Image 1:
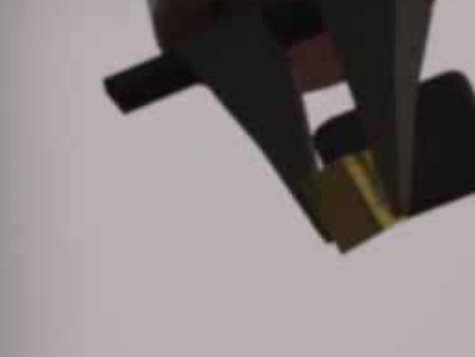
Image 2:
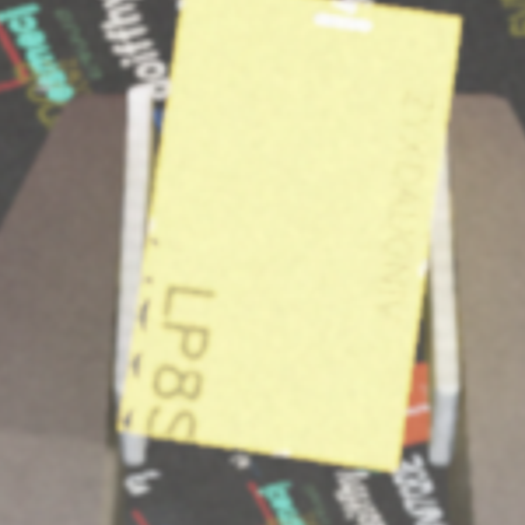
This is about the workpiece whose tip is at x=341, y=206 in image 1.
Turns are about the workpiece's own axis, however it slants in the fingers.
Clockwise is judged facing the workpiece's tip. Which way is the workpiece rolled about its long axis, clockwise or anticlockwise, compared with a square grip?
Anticlockwise
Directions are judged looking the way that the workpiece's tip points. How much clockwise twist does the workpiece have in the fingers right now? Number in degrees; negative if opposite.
8.3
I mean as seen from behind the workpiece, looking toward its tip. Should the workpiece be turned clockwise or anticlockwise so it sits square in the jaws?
Anticlockwise
